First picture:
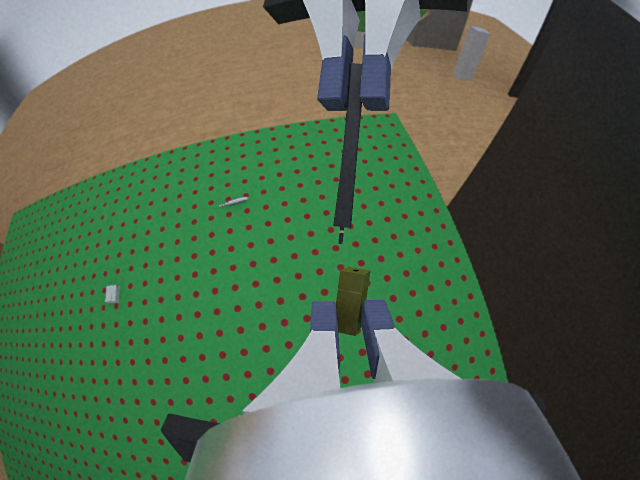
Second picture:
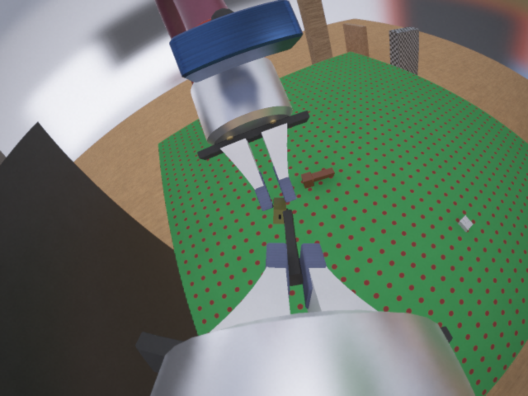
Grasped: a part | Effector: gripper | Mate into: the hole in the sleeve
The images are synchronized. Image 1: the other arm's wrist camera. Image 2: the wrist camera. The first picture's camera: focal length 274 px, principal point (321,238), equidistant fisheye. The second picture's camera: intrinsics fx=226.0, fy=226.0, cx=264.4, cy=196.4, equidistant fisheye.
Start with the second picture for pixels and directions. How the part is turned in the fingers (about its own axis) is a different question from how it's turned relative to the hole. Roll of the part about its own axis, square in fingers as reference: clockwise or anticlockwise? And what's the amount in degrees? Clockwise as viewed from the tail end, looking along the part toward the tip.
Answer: Unclear from this view: somewhere between 17 deg clockwise and 36 deg anticlockwise. I'd look again from closer, or from another side.
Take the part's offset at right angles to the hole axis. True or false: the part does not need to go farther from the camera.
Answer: False
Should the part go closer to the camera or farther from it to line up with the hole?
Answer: Farther
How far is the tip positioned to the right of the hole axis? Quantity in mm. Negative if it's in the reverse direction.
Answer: 6
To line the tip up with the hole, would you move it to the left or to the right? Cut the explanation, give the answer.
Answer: Left
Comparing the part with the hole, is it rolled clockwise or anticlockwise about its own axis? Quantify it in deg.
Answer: Can't tell exactly from this view: probably between 6 deg anticlockwise and 59 deg anticlockwise. A closer look or another angle would help.
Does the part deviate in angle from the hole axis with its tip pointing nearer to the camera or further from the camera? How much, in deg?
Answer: 0 deg
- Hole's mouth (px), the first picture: (355,270)
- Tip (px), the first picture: (340,243)
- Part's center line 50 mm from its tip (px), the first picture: (354,105)
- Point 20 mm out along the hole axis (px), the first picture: (362,217)
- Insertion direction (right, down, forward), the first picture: [-0.11, 0.99, 0.07]
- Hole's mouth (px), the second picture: (279,216)
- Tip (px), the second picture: (287,210)
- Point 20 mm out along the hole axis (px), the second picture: (280,230)
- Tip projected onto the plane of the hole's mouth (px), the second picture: (286,204)
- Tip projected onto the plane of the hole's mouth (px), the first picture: (336,272)
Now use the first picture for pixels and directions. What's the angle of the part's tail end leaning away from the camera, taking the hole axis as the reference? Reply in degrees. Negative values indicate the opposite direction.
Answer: 0
